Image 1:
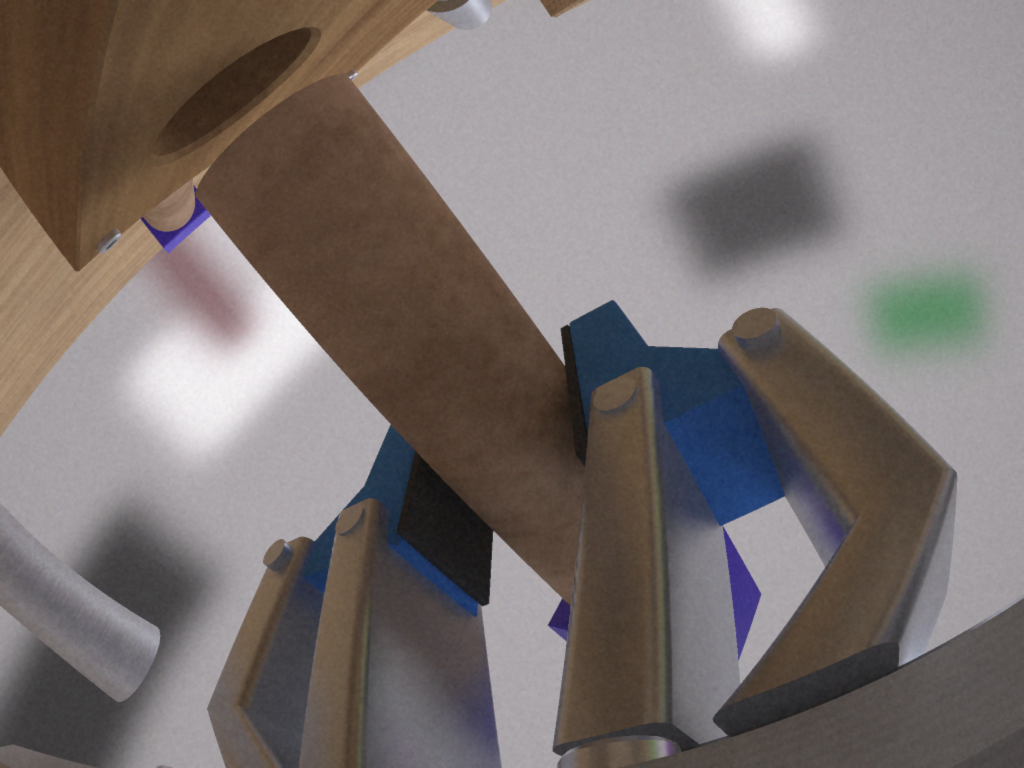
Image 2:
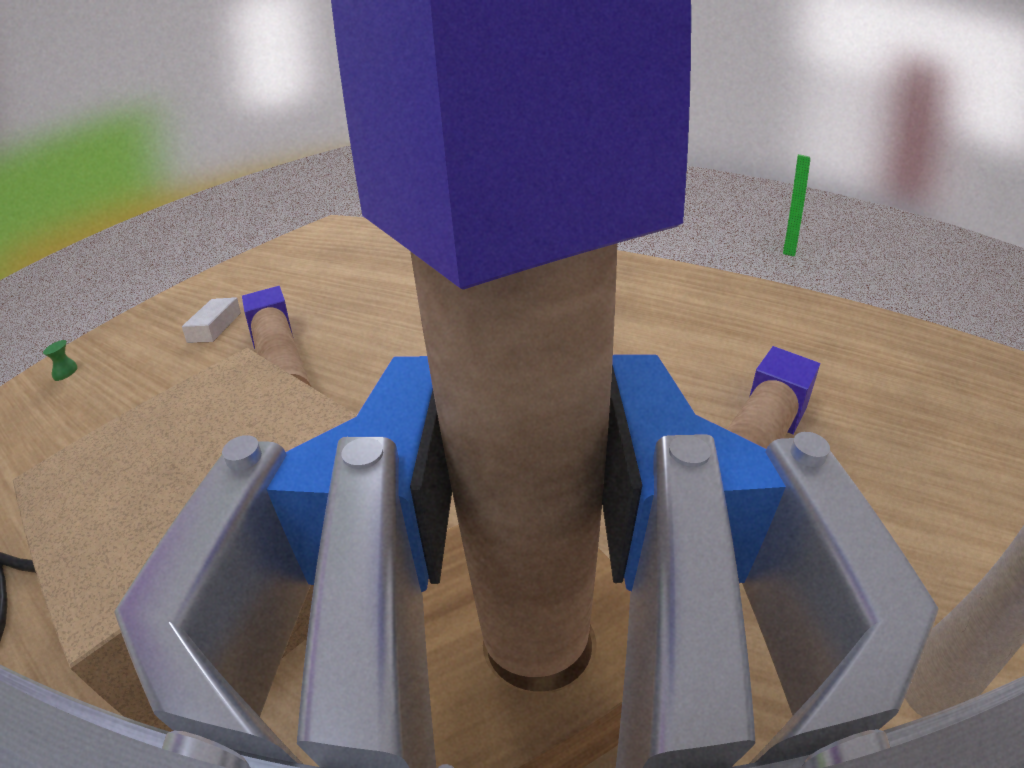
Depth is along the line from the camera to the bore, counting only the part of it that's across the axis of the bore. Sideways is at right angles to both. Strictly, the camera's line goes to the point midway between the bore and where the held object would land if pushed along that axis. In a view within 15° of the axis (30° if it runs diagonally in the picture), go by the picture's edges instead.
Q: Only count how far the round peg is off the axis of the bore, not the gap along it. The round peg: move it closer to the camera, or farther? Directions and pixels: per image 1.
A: Farther
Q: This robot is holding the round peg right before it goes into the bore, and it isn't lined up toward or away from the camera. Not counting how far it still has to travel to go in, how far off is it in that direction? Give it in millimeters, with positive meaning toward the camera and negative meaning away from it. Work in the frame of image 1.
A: +0.9 mm
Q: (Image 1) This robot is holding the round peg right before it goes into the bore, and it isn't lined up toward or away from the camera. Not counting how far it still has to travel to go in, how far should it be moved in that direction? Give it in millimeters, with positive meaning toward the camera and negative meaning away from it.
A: -0.9 mm
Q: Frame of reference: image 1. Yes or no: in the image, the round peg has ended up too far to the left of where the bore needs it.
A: No
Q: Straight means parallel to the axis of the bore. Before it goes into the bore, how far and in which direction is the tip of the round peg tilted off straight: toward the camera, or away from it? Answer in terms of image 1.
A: 3.6° away from the camera
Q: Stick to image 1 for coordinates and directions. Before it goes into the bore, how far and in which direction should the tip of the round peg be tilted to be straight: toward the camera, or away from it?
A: 3.6° toward the camera
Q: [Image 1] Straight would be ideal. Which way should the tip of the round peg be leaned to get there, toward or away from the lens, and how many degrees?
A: Toward the lens, 3.6°
